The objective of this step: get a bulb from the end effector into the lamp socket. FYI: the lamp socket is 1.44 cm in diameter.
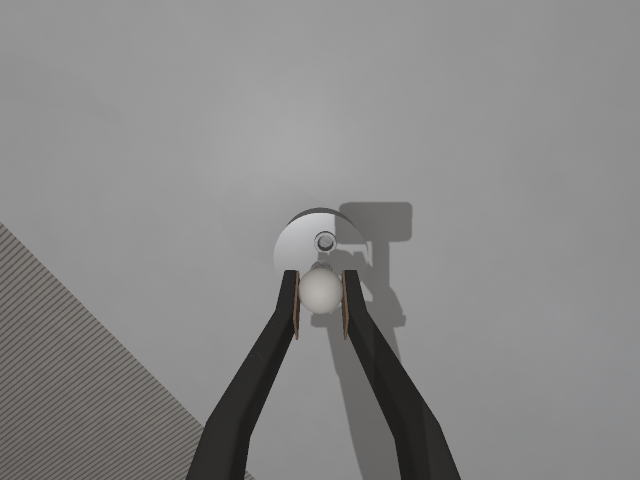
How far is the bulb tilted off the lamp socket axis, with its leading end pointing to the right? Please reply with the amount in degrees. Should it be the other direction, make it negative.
1
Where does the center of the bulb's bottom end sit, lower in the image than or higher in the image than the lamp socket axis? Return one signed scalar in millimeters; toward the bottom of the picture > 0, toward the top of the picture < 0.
-2
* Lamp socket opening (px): [325, 243]
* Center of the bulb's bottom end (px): [321, 270]
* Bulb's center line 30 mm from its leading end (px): [320, 291]
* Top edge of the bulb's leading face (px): [321, 260]
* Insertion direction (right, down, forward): [0.03, -0.20, 0.98]
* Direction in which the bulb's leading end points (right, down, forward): [0.05, -0.21, 0.98]
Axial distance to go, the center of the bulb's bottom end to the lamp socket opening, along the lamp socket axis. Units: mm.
Unclear from nearly end-on: roughly 74 to 99 mm. A side view would settle it.
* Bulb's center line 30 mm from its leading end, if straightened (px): [322, 290]
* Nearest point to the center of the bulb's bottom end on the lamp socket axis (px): [328, 274]
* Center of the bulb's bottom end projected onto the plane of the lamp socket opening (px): [321, 240]
